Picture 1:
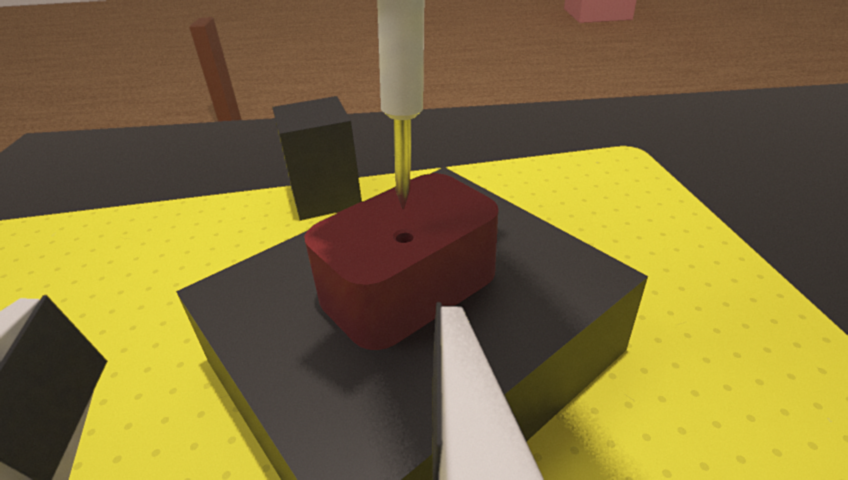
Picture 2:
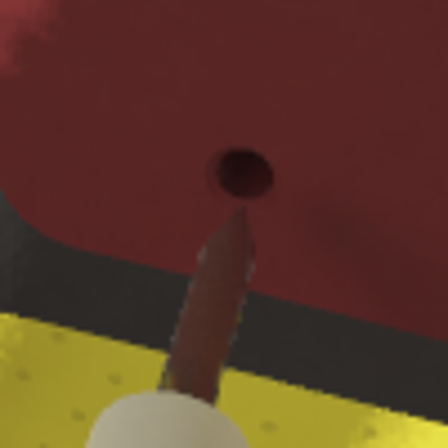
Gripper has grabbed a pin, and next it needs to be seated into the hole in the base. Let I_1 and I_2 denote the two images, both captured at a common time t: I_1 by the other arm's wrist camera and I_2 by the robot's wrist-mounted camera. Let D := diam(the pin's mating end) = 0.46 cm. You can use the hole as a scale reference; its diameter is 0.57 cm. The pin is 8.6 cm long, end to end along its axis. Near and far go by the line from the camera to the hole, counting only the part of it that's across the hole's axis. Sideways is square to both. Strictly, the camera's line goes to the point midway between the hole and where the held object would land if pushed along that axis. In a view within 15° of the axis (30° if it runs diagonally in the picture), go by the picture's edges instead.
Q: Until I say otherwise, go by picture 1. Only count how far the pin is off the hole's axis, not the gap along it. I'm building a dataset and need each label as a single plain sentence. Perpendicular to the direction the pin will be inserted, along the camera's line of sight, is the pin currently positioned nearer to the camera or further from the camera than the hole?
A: It is positioned further from the camera.
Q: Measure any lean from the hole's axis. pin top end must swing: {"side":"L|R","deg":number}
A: {"side":"L","deg":4}
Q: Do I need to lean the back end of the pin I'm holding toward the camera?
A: Yes.
